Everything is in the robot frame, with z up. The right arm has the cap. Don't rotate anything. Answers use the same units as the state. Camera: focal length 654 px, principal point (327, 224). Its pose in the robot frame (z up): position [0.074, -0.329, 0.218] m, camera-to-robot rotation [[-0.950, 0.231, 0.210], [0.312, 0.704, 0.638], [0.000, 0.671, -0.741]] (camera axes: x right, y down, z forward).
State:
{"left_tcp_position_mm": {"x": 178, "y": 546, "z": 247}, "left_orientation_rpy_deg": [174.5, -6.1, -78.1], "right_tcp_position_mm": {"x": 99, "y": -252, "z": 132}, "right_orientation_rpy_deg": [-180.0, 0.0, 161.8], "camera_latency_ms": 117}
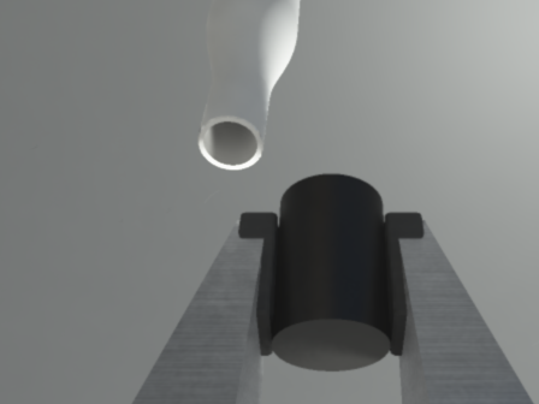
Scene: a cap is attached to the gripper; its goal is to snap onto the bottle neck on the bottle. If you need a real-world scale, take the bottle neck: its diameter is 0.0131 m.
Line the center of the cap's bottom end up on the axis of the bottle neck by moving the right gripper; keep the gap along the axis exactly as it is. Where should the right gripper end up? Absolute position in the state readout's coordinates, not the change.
{"x": 117, "y": -261, "z": 132}

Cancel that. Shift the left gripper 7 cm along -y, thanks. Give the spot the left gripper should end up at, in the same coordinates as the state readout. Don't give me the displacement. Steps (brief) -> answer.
Now at {"x": 178, "y": 546, "z": 247}
Move by {"x": 0, "y": -70, "z": 0}
x: 178 + 0 = 178
y: 546 - 70 = 476
z: 247 + 0 = 247
=> {"x": 178, "y": 476, "z": 247}
